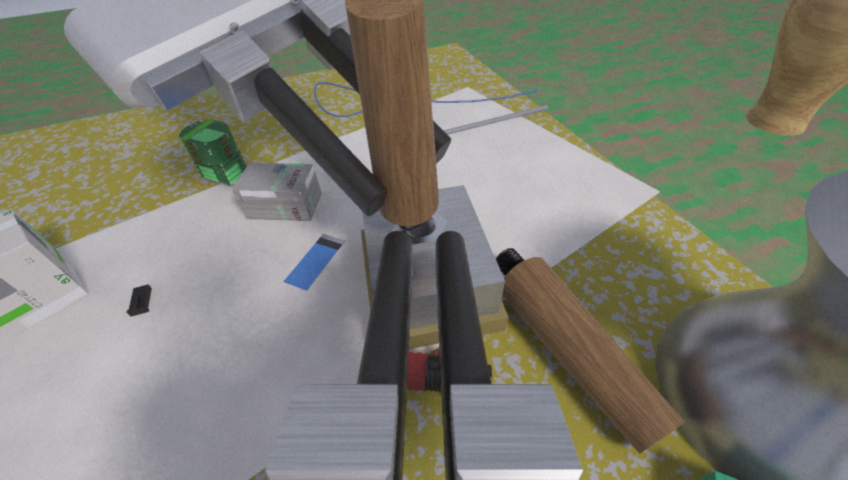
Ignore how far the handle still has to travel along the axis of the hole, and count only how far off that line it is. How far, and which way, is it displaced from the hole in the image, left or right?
5.3 mm left

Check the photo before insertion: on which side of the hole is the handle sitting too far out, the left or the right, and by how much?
The left, 5.3 mm

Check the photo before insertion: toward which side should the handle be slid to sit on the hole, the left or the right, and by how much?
The right, 5.3 mm

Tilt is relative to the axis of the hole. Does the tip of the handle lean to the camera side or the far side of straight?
It leans to the far side, by 11°.

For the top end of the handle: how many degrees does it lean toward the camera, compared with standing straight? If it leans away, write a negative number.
+11°

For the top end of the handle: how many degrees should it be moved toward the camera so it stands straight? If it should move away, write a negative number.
-11°
